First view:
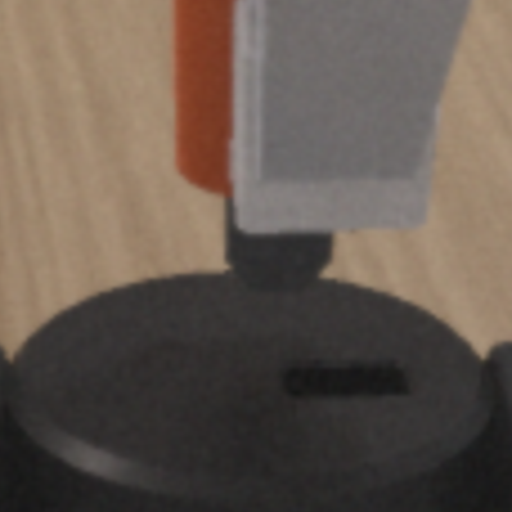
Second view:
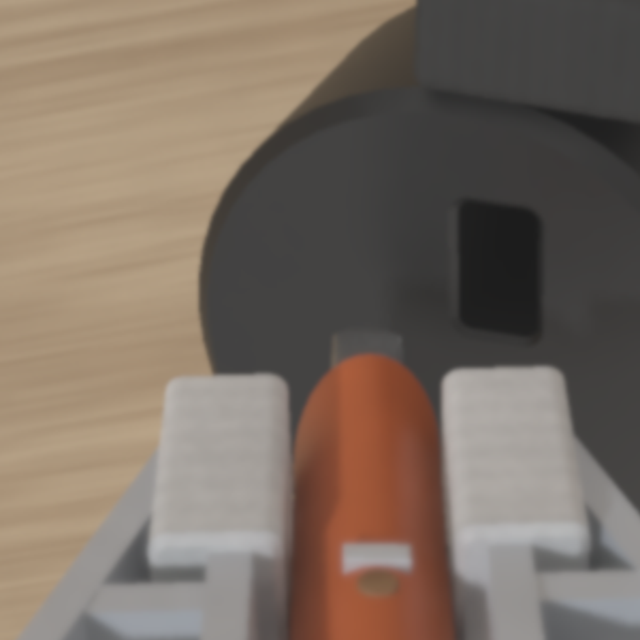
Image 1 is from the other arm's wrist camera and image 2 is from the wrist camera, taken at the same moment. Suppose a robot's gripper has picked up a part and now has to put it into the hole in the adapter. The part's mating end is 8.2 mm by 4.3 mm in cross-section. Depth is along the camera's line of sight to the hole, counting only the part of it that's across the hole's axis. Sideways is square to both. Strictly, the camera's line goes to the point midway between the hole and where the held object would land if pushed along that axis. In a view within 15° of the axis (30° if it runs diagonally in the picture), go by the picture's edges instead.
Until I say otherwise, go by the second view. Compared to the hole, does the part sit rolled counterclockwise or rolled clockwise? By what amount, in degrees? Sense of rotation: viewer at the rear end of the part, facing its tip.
Clockwise, 3 degrees
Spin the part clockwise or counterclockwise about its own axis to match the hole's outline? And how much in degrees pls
Counterclockwise, 3 degrees
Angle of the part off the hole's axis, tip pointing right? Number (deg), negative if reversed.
-19
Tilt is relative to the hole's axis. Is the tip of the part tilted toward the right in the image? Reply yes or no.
no
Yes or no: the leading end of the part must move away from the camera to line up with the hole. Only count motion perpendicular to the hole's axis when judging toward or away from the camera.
No
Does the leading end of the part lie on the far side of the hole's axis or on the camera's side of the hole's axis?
Far side
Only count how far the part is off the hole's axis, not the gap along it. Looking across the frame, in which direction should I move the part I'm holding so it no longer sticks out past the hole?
To the right.
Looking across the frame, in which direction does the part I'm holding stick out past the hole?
To the left.
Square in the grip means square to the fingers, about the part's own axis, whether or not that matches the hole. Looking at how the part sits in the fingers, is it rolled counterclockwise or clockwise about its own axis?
Clockwise
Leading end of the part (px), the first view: [276, 281]
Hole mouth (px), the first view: [346, 377]
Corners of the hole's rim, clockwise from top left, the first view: [281, 363], [401, 360], [413, 392], [289, 395]
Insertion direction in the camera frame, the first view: [0.00, 0.90, 0.44]
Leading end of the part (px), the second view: [364, 355]
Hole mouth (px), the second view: [495, 273]
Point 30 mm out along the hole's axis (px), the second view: [321, 528]
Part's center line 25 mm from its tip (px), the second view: [370, 595]
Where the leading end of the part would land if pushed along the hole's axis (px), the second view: [389, 320]
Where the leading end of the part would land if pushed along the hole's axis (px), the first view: [274, 337]
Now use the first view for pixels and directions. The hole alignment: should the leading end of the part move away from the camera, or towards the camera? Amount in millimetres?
Towards, 6.7 mm
